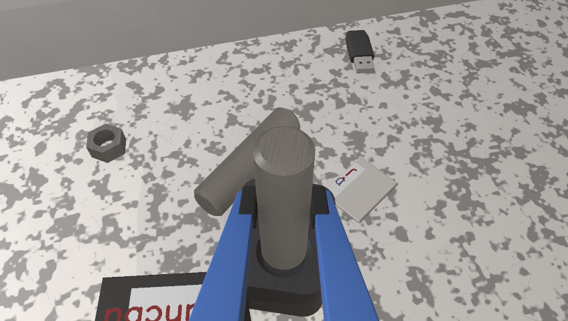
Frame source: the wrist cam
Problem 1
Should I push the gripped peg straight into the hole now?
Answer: Yes. It's lined up and straight, so guide it straight in.
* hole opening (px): [283, 250]
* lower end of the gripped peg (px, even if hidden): [283, 250]
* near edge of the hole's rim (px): [283, 272]
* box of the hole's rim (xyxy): [260, 229, 307, 272]
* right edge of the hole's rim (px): [307, 250]
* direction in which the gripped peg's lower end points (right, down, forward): [0.00, 0.60, 0.80]
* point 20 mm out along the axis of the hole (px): [283, 229]
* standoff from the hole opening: 0 mm
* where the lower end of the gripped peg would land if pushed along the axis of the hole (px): [283, 250]
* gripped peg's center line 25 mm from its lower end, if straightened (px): [283, 223]
